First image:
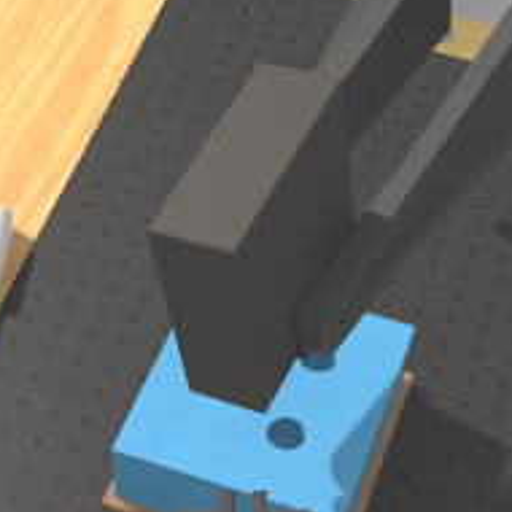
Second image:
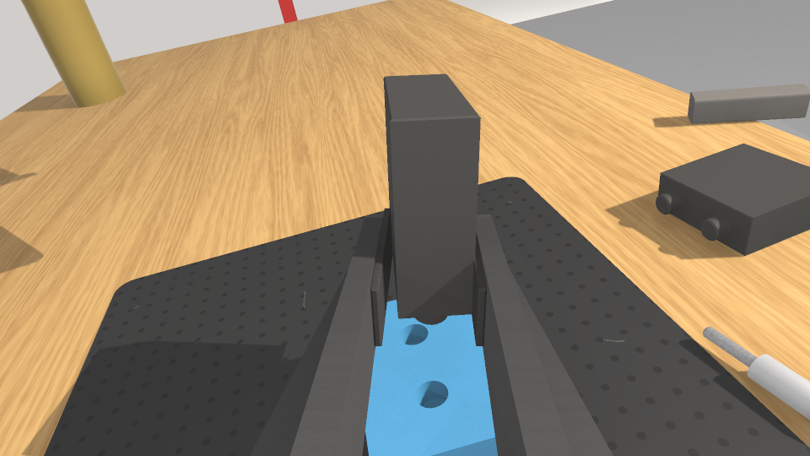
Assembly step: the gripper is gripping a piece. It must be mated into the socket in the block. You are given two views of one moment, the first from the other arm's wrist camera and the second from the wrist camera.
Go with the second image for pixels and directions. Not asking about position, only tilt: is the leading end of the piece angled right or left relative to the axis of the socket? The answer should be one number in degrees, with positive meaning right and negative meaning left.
-9
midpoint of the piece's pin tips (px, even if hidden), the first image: [278, 345]
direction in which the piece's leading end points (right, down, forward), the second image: [0.03, 0.89, 0.45]
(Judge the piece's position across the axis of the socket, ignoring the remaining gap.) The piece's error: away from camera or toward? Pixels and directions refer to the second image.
Away from the camera.
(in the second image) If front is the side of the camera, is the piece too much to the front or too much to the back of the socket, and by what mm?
Too much to the back, 6 mm.
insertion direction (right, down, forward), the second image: [0.18, 0.83, 0.52]
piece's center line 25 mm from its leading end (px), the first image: [266, 267]
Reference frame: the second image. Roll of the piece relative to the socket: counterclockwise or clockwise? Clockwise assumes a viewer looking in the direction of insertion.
clockwise
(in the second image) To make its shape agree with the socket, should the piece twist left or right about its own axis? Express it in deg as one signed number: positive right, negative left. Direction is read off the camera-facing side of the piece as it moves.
7
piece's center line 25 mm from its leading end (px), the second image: [425, 211]
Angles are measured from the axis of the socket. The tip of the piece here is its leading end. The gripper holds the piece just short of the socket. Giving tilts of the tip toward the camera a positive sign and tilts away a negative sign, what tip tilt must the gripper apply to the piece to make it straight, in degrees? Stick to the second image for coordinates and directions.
-4°
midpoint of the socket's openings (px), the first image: [302, 394]
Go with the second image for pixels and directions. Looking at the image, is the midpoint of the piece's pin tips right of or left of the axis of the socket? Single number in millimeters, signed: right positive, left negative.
6
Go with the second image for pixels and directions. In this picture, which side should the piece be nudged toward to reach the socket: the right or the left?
It should be nudged toward the left.
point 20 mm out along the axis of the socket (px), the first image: [310, 340]
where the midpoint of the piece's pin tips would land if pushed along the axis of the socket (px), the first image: [271, 404]
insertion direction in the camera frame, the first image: [-0.01, 0.52, 0.86]
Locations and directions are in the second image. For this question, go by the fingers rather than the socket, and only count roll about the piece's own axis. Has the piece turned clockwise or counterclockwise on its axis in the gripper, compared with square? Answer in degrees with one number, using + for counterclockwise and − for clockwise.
6
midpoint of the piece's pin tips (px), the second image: [426, 289]
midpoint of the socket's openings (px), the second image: [422, 362]
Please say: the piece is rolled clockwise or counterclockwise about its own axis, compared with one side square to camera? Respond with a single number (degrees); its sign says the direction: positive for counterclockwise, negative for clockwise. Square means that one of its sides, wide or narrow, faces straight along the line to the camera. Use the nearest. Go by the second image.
5
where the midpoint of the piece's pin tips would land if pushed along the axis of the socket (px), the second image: [436, 344]
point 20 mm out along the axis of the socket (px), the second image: [410, 312]
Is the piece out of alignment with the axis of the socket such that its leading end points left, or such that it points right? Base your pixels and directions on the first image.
right
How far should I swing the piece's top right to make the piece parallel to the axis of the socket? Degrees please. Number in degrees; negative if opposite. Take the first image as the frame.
10
